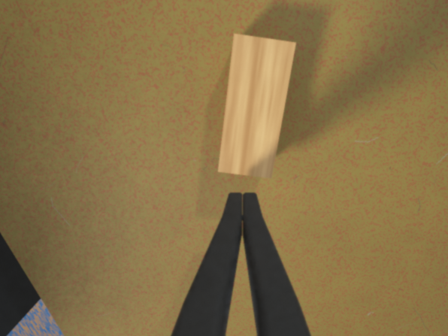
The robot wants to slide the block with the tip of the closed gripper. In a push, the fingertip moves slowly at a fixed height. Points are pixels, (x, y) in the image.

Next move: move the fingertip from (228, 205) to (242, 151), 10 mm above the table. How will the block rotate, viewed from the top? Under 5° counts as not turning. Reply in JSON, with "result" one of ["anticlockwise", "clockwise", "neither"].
{"result": "neither"}
